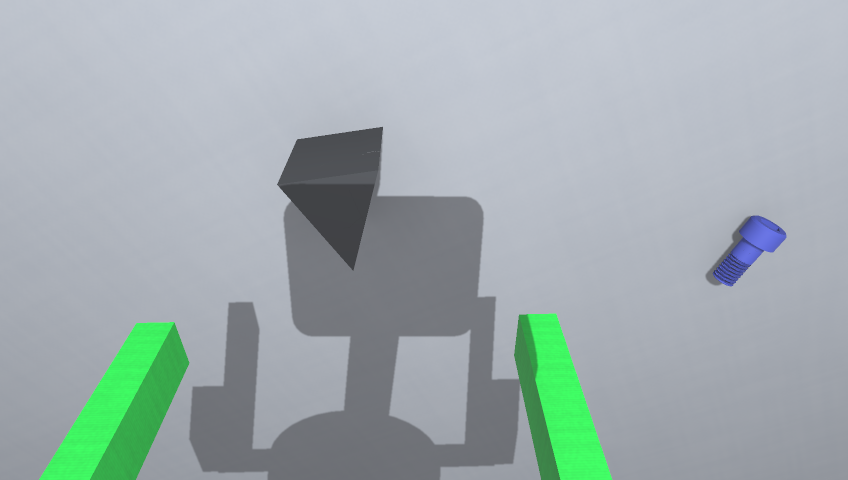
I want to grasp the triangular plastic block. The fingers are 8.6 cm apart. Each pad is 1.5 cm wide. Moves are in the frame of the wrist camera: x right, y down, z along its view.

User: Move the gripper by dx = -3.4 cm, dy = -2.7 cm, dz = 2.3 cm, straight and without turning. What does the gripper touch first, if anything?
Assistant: Nothing

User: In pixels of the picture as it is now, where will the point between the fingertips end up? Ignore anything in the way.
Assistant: (249, 231)

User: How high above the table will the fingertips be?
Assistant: 5.6 cm
